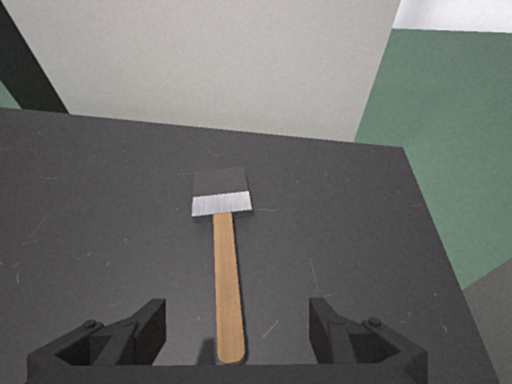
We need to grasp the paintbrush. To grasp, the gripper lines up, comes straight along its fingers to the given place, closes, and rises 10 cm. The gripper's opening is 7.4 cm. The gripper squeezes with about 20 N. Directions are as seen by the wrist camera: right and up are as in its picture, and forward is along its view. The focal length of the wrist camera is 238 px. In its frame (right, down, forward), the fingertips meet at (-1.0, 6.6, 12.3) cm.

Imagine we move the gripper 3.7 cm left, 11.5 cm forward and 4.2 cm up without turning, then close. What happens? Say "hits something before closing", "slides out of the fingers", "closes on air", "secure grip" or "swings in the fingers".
secure grip

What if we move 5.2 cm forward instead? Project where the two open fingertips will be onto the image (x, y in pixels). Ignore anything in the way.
(192, 282) and (293, 281)

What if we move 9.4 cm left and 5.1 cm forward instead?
(63, 282) and (164, 281)

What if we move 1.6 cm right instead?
(196, 320) and (339, 319)

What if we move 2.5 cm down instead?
(166, 368) and (309, 367)

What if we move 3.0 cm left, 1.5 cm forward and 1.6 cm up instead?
(124, 279) and (252, 278)

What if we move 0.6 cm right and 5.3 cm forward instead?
(201, 281) and (301, 280)
